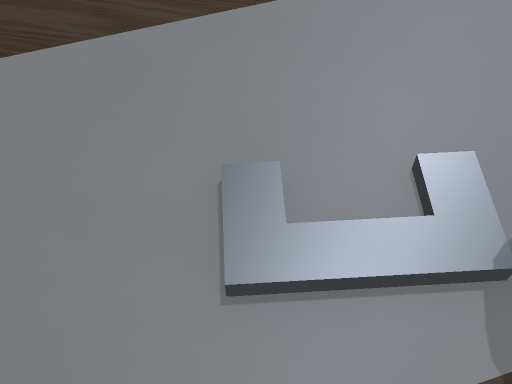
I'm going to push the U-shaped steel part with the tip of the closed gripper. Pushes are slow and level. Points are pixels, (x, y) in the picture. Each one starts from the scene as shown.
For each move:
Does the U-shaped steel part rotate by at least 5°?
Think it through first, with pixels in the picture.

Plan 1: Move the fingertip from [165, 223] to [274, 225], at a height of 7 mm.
Center of mass: [359, 230]
Looking along the push, its line passes 1 mm left of the center of mass.
That leaves almost no lever to turn it.
Answer: No

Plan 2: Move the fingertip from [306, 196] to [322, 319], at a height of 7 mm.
Center of mass: [359, 230]
Looking along the push, its line passes 23 mm right of the center of mass.
Pushing on the right turns it counterclockwise.
Answer: Yes

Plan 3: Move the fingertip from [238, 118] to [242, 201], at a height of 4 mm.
Center of mass: [359, 230]
Looking along the push, its line passes 54 mm right of the center of mass.
Pushing on the right turns it counterclockwise.
Answer: Yes

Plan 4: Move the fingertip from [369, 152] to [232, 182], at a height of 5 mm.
Center of mass: [359, 230]
Looking along the push, its line passes 44 mm right of the center of mass.
Pushing on the right turns it counterclockwise.
Answer: Yes

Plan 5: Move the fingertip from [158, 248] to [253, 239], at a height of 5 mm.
Center of mass: [359, 230]
Looking along the push, its line passes 1 mm left of the center of mass.
That leaves almost no lever to turn it.
Answer: No
